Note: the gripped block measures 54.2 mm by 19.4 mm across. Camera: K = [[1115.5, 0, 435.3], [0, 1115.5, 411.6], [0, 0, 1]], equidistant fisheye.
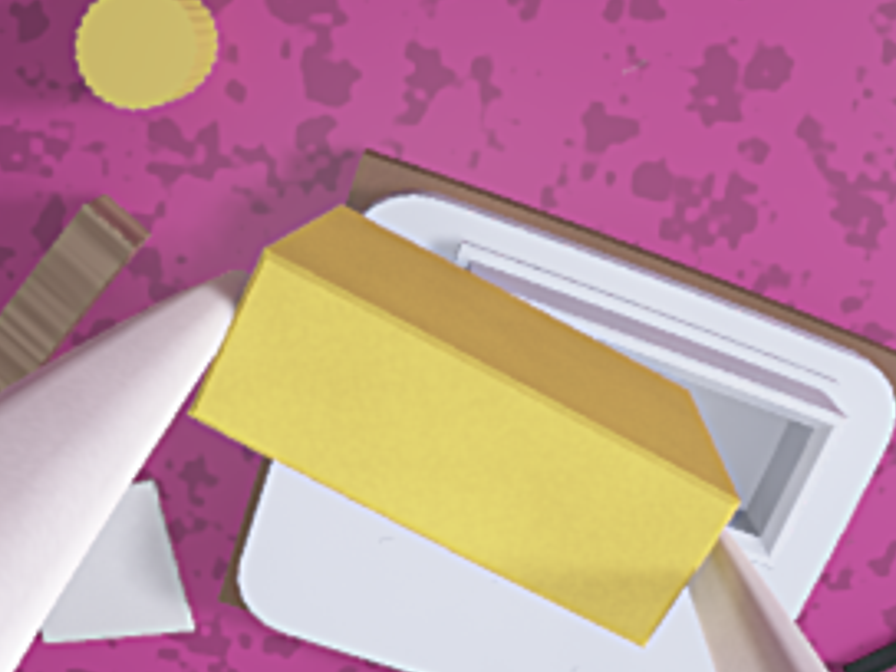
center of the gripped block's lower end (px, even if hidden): x=485, y=356
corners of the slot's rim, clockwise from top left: x=486, y=311, x=818, y=432, x=763, y=543, x=438, y=435
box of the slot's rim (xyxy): [438, 311, 818, 543]
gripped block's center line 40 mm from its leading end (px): x=465, y=445
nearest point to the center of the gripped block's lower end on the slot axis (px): x=641, y=454
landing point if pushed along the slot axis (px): x=483, y=339
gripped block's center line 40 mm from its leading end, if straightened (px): x=494, y=472

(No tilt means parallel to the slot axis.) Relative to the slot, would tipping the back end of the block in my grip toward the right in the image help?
Yes

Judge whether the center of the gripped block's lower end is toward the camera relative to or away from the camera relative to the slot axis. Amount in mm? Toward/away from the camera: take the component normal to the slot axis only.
toward, 20.4 mm

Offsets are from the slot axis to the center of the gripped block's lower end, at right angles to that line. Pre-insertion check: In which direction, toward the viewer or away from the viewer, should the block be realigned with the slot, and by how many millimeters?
Away from the viewer, 20.4 mm

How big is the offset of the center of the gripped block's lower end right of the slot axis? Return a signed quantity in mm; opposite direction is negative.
-17.9

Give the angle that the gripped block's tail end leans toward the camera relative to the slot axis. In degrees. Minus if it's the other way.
+5

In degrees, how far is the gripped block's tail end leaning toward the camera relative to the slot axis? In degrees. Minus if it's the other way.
+5

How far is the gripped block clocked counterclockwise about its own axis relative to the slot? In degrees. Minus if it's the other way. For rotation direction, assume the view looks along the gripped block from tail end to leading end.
-7
